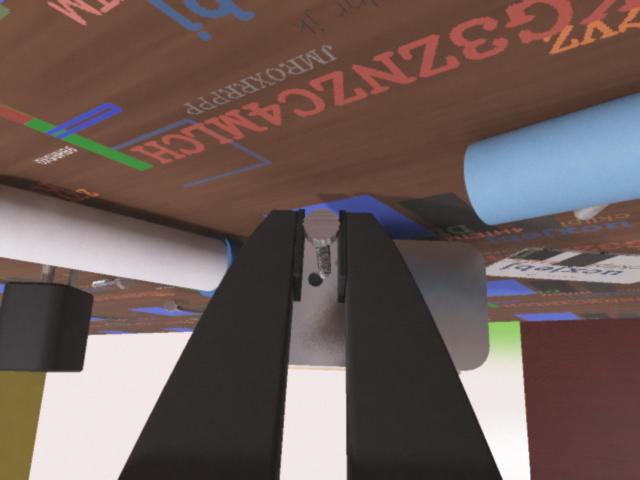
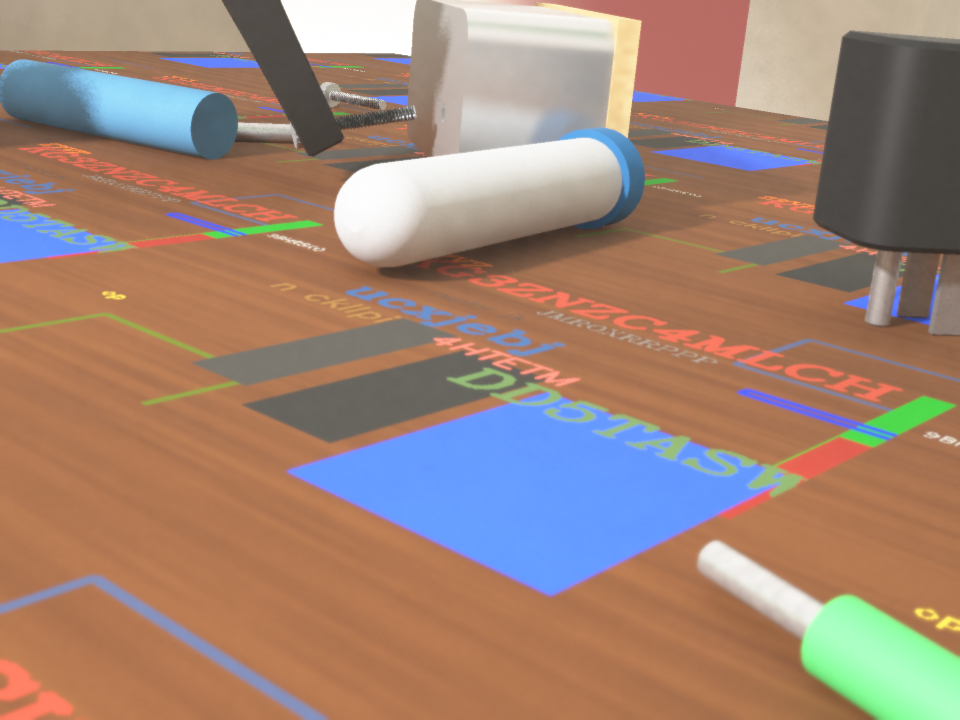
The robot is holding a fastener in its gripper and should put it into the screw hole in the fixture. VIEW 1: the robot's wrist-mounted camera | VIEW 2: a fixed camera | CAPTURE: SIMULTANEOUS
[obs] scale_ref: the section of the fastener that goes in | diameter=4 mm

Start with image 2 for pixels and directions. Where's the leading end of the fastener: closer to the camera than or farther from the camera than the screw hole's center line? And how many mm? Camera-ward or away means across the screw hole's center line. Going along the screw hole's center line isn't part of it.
Farther, 3 mm
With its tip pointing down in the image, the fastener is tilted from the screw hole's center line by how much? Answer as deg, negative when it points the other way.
-11
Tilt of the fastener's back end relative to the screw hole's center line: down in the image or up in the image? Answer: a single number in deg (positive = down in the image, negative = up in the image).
11
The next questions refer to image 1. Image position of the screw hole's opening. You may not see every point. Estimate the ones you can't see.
x=315, y=279
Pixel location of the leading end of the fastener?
x=324, y=272
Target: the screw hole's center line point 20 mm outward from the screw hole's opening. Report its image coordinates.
x=315, y=266
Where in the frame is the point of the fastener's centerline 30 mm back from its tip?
x=321, y=229
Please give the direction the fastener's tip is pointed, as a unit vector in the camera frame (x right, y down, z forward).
[0.04, 0.44, 0.90]
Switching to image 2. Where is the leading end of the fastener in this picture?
x=414, y=112
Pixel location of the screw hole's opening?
x=443, y=112
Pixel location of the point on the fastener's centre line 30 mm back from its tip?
x=304, y=129
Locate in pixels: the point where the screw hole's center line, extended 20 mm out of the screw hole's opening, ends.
x=368, y=108
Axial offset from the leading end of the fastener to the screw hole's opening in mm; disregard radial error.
7 mm
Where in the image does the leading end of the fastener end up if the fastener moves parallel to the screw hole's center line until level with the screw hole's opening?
x=440, y=114
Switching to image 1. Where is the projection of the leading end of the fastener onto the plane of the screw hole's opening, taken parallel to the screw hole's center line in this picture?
x=324, y=277
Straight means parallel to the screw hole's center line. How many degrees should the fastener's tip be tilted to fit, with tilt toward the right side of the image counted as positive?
-3°
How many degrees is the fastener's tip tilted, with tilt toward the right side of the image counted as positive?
3°
